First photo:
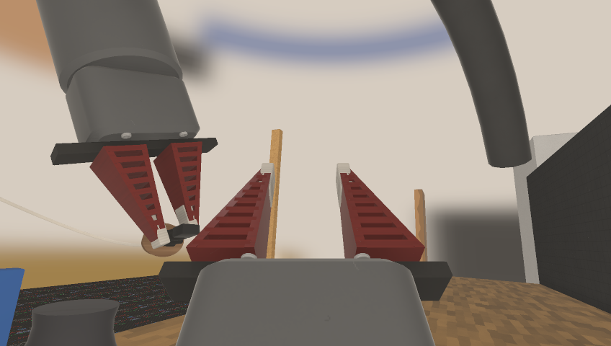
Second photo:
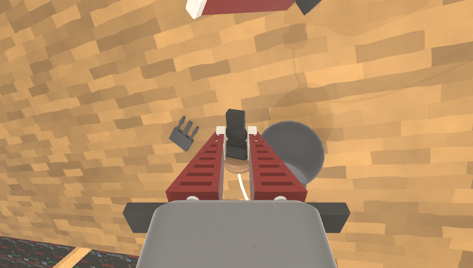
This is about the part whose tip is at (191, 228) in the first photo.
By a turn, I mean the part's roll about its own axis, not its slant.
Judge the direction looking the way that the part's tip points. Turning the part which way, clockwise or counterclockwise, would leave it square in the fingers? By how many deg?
19° clockwise

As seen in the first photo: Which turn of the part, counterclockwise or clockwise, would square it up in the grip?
counterclockwise

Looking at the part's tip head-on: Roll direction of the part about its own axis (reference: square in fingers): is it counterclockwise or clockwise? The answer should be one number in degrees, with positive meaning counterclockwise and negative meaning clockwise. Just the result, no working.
-19

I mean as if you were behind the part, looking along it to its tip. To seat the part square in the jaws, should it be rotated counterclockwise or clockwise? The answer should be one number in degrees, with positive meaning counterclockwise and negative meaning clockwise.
-19

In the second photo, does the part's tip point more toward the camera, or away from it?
toward
